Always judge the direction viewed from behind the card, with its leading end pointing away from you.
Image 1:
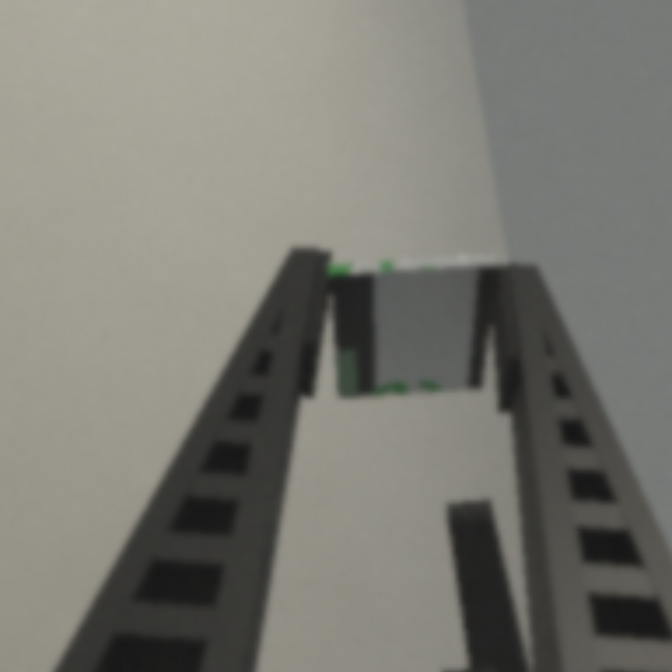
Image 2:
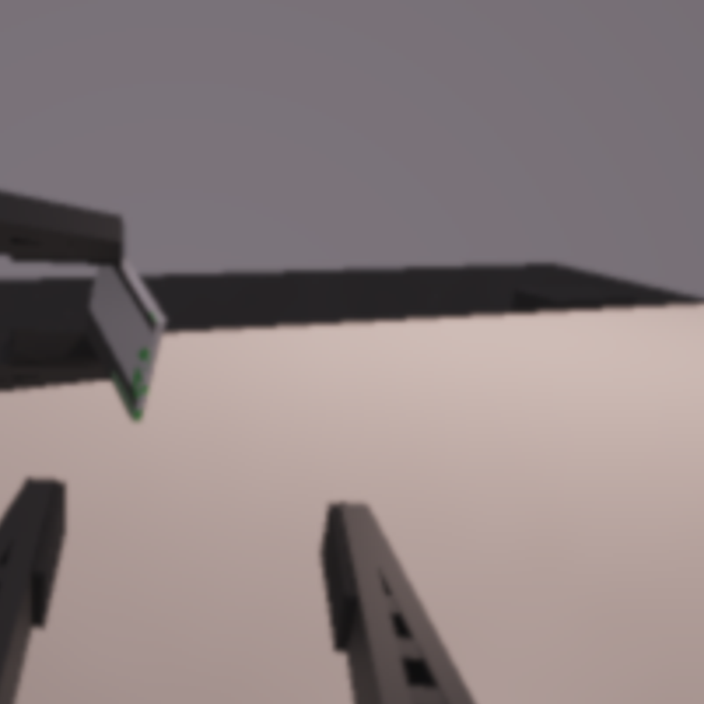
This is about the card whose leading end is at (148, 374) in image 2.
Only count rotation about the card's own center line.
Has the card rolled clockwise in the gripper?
No
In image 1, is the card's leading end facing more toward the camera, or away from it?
Away
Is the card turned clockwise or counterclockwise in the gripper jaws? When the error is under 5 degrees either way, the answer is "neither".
Counterclockwise
